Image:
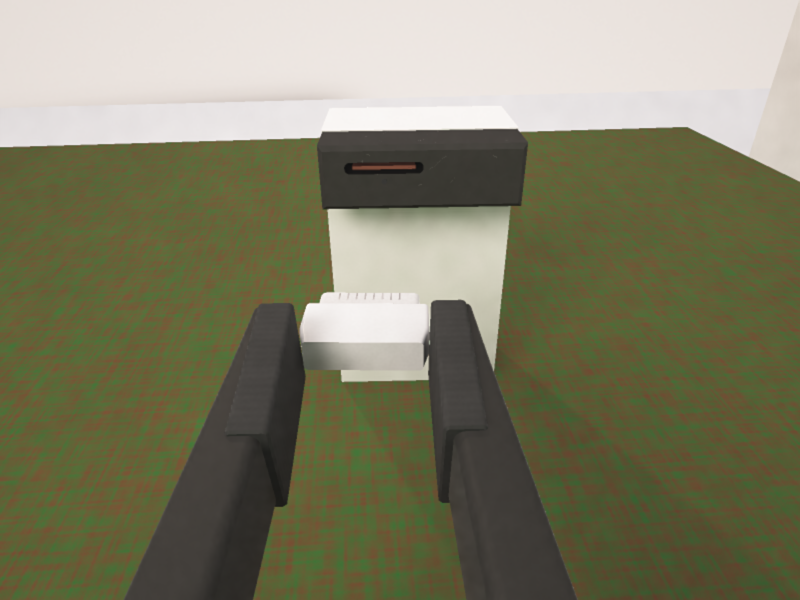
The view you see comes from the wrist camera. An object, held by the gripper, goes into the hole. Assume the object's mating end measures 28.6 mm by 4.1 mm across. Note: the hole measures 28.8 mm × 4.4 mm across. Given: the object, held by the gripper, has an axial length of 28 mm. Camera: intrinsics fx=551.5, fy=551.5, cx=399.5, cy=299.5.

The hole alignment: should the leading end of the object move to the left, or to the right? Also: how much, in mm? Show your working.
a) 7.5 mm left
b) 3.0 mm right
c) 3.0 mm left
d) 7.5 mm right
Leading end at (370, 298), hole at (383, 168)
Gap along the axis ≈ 58.6 mm
Pushed straight in, it lands at (374, 218)
Its miss has a component of 8.0 px to the left
Scale that way ≈ 2.69 px/mm
Offset = 8.0 / 2.69 = 3.0 mm
Answer: b
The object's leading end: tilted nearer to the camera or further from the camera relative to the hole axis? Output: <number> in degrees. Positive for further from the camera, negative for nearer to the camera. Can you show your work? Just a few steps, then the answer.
If it were straight, the object would be seen about 31° from end-on
It's seen about 32° from end-on
Its tail end leans 32 - 31 = 1° further from the camera, so its leading end points nearer to the camera
Answer: -1
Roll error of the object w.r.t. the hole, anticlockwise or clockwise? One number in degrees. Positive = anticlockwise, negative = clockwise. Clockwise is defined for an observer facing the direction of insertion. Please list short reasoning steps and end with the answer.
Across its leading end, its midline runs from (322, 298) to (418, 298)
Matched to the hole, that would run from (322, 298) to (418, 298)
So it's rolled about 0°
Answer: 0
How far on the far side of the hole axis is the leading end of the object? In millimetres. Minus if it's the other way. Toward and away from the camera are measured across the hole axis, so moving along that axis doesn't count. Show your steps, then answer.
Leading end at (370, 298), hole at (383, 168)
Gap along the axis ≈ 58.6 mm
Pushed straight in, it lands at (374, 218)
Its miss has a component of 50.8 px further from the camera
Scale that way ≈ 2.56 px/mm
Offset = 50.8 / 2.56 = 19.8 mm
Answer: 19.8
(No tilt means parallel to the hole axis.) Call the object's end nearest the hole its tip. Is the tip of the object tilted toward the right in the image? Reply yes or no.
yes
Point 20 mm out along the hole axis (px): (383, 187)
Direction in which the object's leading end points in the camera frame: [0.02, -0.53, 0.85]
